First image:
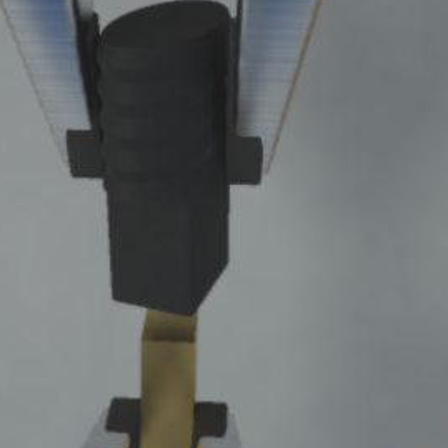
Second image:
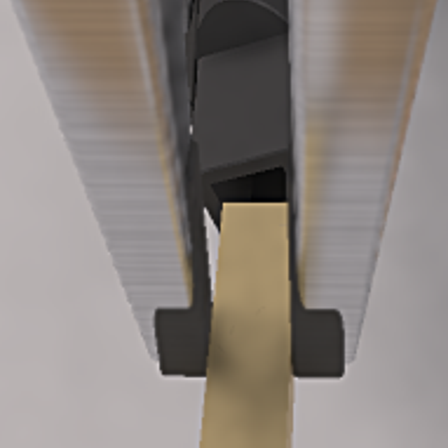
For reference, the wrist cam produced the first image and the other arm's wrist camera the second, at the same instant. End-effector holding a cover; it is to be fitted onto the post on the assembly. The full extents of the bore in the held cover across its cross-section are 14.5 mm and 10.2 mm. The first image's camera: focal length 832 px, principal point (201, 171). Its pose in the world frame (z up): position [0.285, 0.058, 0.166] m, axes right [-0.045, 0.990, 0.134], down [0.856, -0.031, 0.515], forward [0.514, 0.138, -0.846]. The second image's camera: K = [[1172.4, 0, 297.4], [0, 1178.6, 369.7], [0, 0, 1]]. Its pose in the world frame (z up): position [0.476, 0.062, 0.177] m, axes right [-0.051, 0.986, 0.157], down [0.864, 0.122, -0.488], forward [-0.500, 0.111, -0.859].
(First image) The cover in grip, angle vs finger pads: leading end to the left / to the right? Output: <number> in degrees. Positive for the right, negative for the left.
1

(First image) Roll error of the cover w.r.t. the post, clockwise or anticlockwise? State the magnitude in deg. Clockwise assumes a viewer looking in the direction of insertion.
18 degrees clockwise

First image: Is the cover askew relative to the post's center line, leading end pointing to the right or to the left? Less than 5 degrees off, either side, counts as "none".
none

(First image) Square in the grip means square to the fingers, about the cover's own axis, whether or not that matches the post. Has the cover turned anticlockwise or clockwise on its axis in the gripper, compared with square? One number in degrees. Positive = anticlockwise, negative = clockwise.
-18

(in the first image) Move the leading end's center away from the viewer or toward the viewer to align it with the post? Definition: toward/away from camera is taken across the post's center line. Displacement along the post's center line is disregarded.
Toward
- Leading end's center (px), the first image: (172, 281)
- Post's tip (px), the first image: (170, 319)
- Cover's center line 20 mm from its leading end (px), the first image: (170, 178)
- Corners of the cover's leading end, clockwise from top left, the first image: (154, 248), (230, 262), (192, 319), (109, 301)
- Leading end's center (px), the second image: (265, 212)
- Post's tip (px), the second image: (262, 240)
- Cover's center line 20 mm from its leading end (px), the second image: (268, 113)
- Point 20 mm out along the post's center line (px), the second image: (268, 138)
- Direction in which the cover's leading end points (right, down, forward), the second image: [0.00, 0.80, -0.60]
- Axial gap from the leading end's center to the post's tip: 7 mm
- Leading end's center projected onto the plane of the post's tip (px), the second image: (262, 249)
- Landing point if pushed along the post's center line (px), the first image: (171, 314)

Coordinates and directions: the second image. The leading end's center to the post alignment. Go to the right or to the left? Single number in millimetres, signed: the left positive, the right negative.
0

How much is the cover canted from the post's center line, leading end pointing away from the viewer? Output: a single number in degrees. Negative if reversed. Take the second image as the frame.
1
